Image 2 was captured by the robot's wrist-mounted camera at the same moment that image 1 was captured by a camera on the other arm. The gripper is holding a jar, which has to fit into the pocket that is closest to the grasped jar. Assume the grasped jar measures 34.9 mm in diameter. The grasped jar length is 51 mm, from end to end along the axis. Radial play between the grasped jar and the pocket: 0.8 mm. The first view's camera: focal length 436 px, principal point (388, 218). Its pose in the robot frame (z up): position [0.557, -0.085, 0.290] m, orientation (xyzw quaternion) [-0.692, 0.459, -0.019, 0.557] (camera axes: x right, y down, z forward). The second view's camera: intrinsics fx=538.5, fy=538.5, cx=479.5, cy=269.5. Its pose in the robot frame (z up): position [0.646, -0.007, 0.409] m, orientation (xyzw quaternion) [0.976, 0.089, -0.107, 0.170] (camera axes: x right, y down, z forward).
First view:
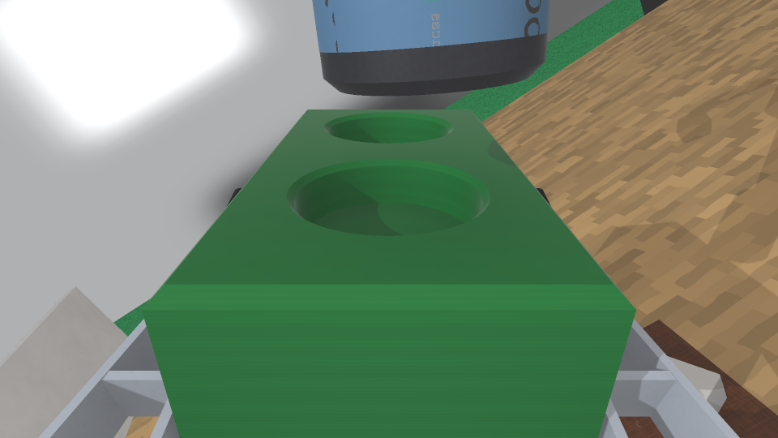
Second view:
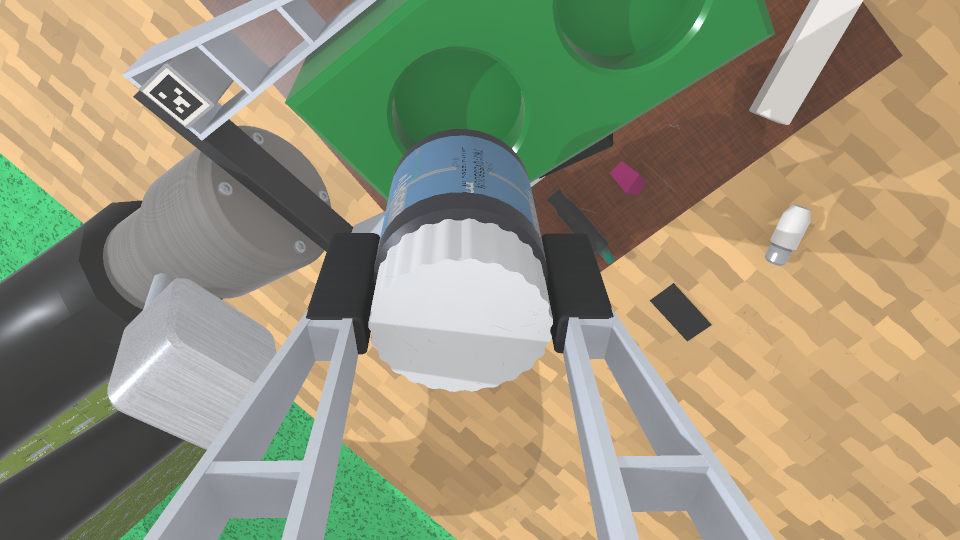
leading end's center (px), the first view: (431, 80)
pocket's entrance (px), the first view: (388, 189)
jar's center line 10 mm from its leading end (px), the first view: (429, 12)
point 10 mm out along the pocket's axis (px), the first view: (388, 139)
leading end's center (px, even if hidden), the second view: (461, 190)
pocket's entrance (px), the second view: (459, 118)
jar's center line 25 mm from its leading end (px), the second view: (461, 247)
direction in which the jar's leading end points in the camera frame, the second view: [-0.03, -0.61, 0.79]
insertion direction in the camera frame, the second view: [-0.05, -0.68, 0.73]
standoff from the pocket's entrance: 21.2 mm
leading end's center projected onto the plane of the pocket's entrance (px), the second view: (459, 147)
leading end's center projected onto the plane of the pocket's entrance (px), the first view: (427, 200)

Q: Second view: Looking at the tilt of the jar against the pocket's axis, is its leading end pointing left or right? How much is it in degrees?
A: 1 deg right

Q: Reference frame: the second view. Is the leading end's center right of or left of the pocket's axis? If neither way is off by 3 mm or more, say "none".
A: none

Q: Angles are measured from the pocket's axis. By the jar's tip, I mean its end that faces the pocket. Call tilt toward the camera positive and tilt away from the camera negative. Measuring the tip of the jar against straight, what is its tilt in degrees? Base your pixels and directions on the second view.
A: -5°

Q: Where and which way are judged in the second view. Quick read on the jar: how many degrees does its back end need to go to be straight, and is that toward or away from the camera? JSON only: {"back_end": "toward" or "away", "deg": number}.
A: {"back_end": "away", "deg": 5}

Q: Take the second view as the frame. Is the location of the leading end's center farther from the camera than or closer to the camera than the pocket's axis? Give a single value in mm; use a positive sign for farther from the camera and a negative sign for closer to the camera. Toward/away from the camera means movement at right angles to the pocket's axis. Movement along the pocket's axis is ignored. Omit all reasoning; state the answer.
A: +8.9

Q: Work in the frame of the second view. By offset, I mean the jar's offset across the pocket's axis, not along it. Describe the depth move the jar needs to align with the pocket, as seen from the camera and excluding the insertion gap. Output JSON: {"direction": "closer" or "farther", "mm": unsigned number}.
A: {"direction": "closer", "mm": 8.9}

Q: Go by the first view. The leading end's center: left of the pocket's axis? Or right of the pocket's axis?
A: right

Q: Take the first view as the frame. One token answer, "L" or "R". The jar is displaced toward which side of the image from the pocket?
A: R

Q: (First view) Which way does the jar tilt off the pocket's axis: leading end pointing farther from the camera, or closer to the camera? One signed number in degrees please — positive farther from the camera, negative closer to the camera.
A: -1
